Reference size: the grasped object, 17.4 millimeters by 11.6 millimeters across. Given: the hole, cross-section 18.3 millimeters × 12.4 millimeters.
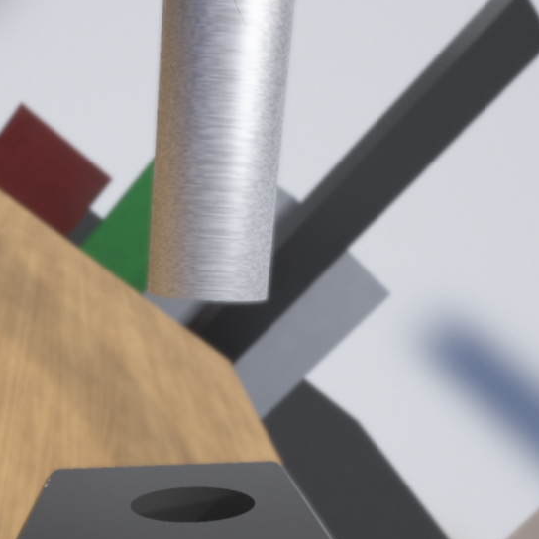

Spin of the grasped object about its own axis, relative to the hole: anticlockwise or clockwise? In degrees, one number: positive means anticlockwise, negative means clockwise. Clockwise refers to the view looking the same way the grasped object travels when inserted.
+4
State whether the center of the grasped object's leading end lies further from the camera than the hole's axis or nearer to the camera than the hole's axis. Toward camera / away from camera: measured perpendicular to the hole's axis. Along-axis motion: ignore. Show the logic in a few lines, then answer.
Leading end at (207, 295), hole at (192, 503)
Gap along the axis ≈ 30.2 mm
Pushed straight in, it lands at (210, 493)
Its miss has a component of 9.7 px further from the camera
Scale that way ≈ 2.74 px/mm
Offset = 9.7 / 2.74 = 3.5 mm
Final answer: Further
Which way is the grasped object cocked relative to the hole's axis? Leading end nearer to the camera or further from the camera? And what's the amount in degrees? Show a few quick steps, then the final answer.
Leading end at (207, 295)
30 mm back along its center line: (223, 73)
If it were straight, that would be at (203, 78)
The difference has a component of 6.2 px nearer to the camera
At about 2.57 px/mm, that's 6.2 / 2.57 = 2.4 mm
Its back end leans asin(2.4 / 30) = 5° that way, so its leading end points further from the camera
Final answer: 5 deg further
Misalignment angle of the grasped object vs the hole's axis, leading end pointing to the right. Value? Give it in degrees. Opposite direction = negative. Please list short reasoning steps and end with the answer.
Leading end at (207, 295)
30 mm back along its center line: (223, 73)
If it were straight, that would be at (203, 78)
The difference has a component of 20.0 px to the right
At about 7.36 px/mm, that's 20.0 / 7.36 = 2.7 mm
Its back end leans asin(2.7 / 30) = 5° that way, so its leading end points to the left
Final answer: -5
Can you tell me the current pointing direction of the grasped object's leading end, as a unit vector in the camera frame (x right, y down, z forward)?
[-0.06, 0.98, 0.21]
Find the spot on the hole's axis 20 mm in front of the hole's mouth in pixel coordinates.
(189, 368)
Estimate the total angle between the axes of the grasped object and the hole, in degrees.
7
